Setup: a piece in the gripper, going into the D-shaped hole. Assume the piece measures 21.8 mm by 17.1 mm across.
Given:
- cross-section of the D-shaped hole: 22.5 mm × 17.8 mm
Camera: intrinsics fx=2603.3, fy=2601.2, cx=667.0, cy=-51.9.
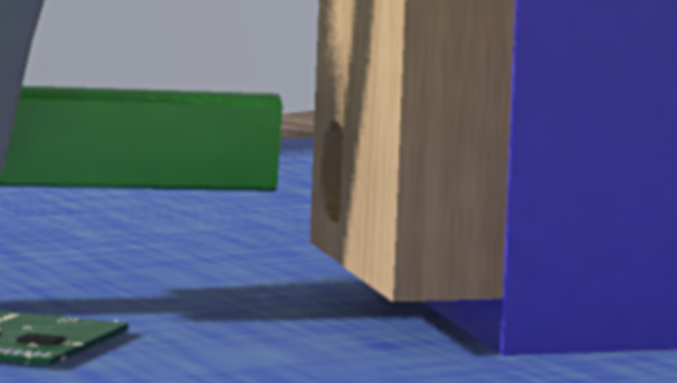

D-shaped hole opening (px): (333, 172)
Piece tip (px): (275, 142)
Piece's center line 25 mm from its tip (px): (160, 139)
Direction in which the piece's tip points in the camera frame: [0.95, 0.05, 0.32]
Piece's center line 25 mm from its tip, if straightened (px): (161, 143)
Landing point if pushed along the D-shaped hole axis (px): (331, 142)
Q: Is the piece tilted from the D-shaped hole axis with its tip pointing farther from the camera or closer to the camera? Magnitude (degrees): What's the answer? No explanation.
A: 3 deg closer
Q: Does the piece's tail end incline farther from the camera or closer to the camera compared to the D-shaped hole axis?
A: Farther
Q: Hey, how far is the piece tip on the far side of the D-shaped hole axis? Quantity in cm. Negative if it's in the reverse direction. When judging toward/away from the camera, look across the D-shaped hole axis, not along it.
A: 0.2
